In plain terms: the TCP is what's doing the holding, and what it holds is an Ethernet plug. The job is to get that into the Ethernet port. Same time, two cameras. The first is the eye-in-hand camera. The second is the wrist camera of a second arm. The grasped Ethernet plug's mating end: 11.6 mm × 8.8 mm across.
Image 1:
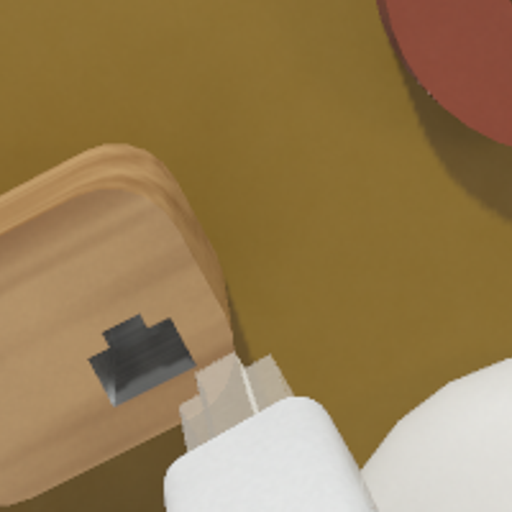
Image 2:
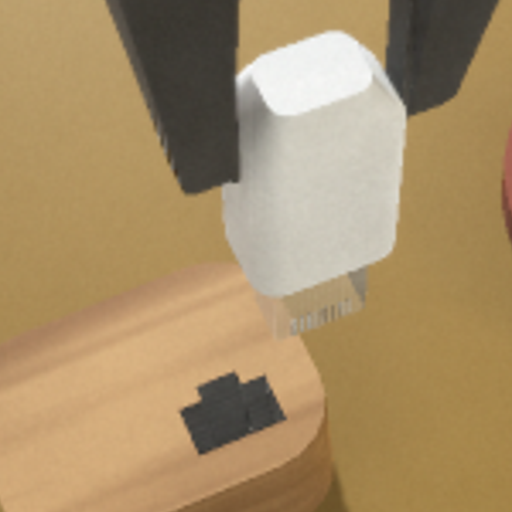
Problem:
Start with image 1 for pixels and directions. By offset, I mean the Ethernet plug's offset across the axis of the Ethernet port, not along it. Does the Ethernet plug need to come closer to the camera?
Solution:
No.
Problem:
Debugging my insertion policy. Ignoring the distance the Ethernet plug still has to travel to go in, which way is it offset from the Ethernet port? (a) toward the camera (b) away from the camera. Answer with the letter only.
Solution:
a
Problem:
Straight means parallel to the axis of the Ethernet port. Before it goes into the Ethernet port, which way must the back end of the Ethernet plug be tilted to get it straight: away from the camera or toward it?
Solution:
The back end must be tilted 2° away from the camera.
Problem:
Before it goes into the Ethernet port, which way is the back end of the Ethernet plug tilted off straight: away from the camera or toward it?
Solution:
The back end is tilted 2° toward the camera.
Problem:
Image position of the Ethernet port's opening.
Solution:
(142, 362)
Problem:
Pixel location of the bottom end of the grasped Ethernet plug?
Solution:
(239, 404)
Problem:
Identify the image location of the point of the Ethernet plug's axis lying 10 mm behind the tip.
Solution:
(253, 454)
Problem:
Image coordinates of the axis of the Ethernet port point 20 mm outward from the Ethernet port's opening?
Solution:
(139, 449)
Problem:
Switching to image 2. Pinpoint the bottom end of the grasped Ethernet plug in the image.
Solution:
(309, 304)
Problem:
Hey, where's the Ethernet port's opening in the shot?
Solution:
(232, 414)
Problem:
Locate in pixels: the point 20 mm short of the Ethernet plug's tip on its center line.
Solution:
(310, 211)
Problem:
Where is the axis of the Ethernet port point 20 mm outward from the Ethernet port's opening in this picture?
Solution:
(214, 343)
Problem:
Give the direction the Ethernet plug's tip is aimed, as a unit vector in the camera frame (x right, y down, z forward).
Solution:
[-0.03, 0.40, 0.91]
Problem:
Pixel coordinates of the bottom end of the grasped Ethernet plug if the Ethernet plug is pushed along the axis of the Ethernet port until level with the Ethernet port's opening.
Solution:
(320, 380)
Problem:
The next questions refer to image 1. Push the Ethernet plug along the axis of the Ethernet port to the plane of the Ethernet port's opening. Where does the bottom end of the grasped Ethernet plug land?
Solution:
(226, 321)
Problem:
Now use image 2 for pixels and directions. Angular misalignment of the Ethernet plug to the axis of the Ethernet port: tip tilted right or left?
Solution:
left
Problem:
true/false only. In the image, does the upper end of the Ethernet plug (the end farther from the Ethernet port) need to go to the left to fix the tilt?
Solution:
true
